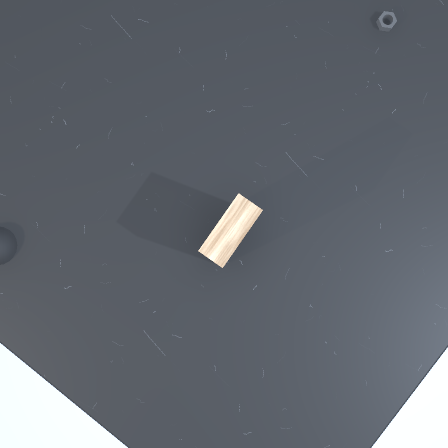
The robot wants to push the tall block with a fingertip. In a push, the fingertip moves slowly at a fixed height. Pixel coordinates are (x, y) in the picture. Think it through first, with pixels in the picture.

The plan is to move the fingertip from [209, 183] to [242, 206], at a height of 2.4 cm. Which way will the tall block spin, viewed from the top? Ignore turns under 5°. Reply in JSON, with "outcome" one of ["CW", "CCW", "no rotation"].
Center of mass: [229, 233]
Looking along the push, its line passes 2.2 cm left of the center of mass.
Pushing on the left turns it clockwise.
Answer: {"outcome": "CW"}
